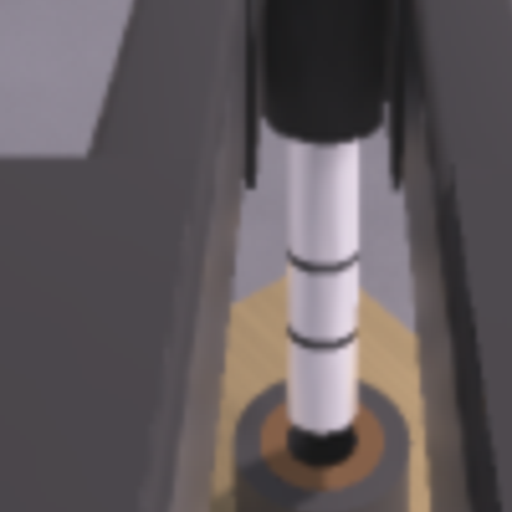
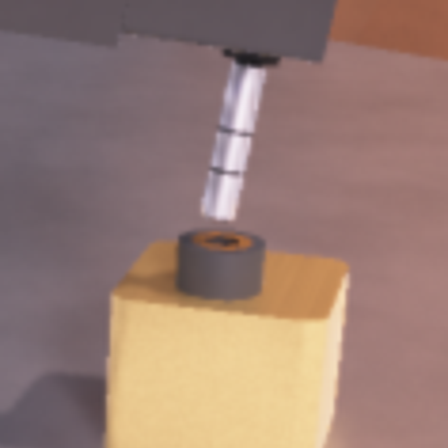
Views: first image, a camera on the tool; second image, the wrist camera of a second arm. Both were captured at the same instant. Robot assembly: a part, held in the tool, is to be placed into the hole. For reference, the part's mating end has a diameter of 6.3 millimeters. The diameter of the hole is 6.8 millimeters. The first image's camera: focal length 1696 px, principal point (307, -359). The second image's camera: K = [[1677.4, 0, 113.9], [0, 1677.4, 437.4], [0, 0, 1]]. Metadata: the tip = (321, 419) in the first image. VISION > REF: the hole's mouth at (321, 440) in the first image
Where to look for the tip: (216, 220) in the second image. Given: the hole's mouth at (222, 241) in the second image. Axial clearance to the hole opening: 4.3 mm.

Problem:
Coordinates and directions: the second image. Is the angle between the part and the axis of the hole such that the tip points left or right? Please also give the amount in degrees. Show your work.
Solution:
Tip at (216, 220)
20 mm back along its center line: (238, 114)
If it were straight, that would be at (224, 114)
The difference has a component of 14.7 px right
At about 5.41 px/mm, that's 14.7 / 5.41 = 2.7 mm
Its tail end leans asin(2.7 / 20) = 8° that way, so its tip points left
Answer: left, 8°

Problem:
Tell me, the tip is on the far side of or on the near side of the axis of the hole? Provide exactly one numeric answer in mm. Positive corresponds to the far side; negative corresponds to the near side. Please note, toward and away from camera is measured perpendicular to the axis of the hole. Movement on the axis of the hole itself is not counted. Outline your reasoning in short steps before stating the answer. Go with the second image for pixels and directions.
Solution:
The second image: tip at (216, 220), hole at (222, 241)
The first image: tip at (321, 419), hole at (321, 440)
Let g be the gap along the axis, d the offset away from the second image's camera, and s the offset to the right in the second image
s ≈ -1.4 mm
In the second image it looks 3.8 mm out along the axis: 0.96 g + 0.27 d = 3.8
In the first image it looks -0.1 mm across the axis (right is positive): -0.73 d + 0.68 s = -0.1
Solving: g = 4.3 mm, d = -1.2 mm
Answer: -1.2

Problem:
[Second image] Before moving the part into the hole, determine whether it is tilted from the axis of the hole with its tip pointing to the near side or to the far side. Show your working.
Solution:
If it were straight, the part would be seen about 75° from end-on
It's seen about 82° from end-on
Its tail end leans 82 - 75 = 7° to the far side, so its tip points to the near side
Answer: near side

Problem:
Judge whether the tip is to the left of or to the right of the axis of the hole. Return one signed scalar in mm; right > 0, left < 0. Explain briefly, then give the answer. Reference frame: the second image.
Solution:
Tip at (216, 220), hole at (222, 241)
Gap along the axis ≈ 4.3 mm
Pushed straight in, it lands at (214, 242)
Its miss has a component of 7.2 px left
Scale that way ≈ 5.26 px/mm
Offset = 7.2 / 5.26 = 1.4 mm
Answer: -1.4
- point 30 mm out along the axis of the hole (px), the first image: (321, 177)
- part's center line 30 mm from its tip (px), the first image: (324, 116)
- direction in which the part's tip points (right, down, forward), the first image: [-0.01, 0.98, 0.18]
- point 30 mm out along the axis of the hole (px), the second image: (233, 83)
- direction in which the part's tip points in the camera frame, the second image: [-0.19, 0.94, 0.28]
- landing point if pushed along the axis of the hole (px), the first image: (321, 455)
